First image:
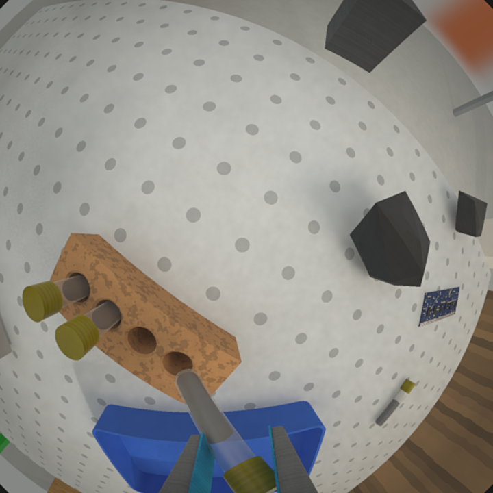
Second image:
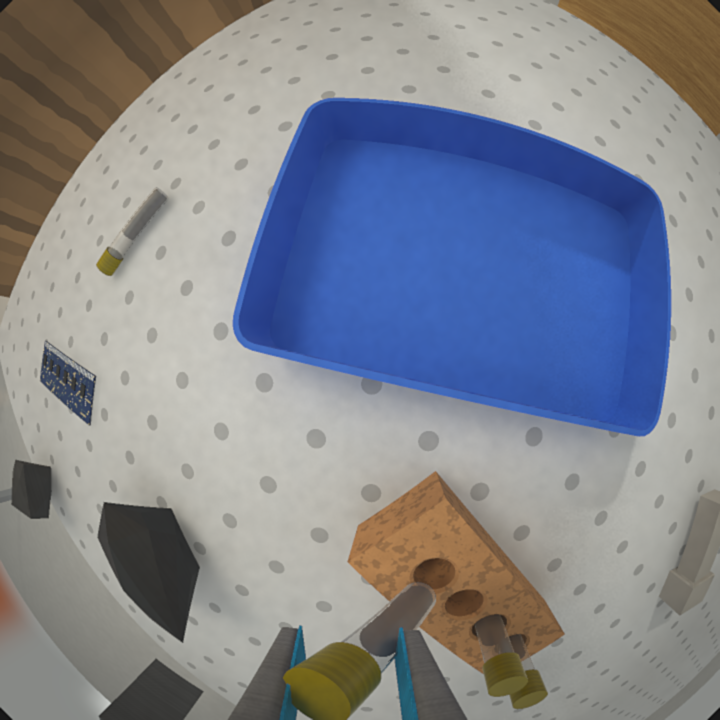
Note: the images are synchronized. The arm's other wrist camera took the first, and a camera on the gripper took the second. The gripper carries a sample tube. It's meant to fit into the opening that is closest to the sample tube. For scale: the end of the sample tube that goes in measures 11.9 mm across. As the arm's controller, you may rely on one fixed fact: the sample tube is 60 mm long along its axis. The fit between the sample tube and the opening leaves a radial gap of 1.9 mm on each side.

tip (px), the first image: (186, 377)
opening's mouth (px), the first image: (177, 365)
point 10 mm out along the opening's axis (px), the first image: (174, 376)
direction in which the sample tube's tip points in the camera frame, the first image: [-0.53, -0.22, 0.81]
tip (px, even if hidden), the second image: (419, 596)
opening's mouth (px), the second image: (434, 576)
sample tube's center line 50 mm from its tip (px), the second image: (344, 673)
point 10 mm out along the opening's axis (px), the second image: (437, 593)
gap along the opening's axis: 11.9 mm
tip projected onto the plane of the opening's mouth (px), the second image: (418, 576)
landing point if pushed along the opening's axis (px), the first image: (188, 363)

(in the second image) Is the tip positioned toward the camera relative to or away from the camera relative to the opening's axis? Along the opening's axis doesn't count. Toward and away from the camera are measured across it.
toward

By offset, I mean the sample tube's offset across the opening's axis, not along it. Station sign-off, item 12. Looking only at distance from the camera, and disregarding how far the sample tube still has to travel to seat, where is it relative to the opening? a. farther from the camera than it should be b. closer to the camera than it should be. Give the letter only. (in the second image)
b

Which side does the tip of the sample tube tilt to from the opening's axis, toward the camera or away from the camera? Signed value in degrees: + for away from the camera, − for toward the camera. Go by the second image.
21

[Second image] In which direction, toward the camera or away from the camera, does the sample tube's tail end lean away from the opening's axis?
toward

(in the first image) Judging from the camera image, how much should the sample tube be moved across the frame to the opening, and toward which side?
5.3 mm toward the left

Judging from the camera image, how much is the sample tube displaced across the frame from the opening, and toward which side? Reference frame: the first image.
5.3 mm toward the right
